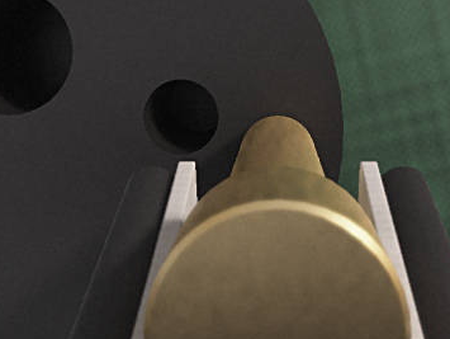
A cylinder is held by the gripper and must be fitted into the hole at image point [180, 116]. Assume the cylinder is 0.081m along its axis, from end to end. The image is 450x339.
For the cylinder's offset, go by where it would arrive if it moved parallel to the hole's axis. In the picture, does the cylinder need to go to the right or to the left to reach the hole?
It needs to go to the left.

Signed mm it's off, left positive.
-18.6 mm

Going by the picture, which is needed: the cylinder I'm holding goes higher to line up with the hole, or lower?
higher

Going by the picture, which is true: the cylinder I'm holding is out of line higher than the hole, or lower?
lower
